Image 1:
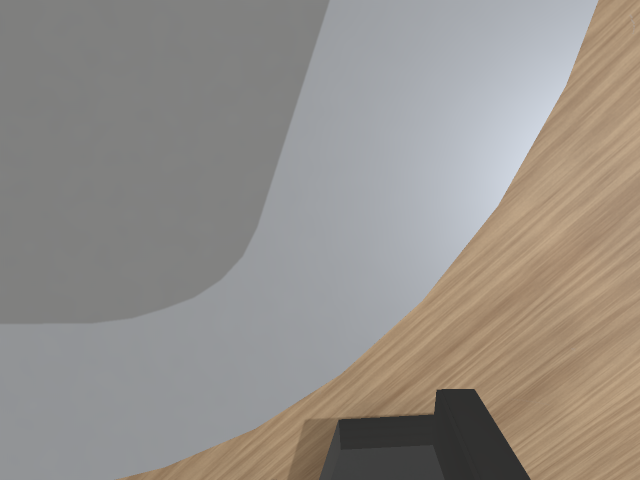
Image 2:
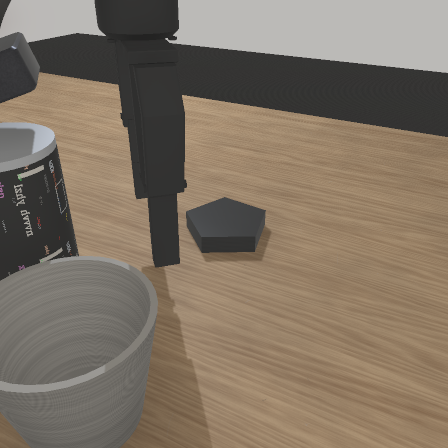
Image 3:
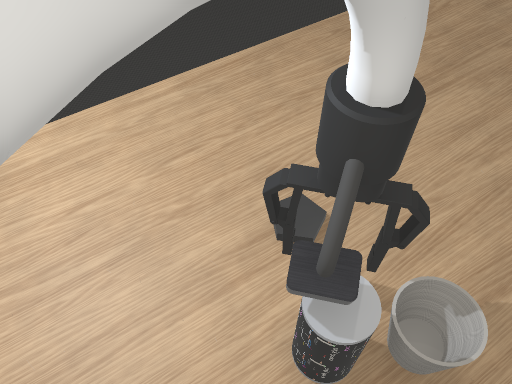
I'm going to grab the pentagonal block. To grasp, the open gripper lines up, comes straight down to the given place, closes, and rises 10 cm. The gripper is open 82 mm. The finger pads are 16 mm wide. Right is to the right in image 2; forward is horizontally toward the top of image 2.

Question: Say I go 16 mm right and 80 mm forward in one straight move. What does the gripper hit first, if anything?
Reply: Nothing
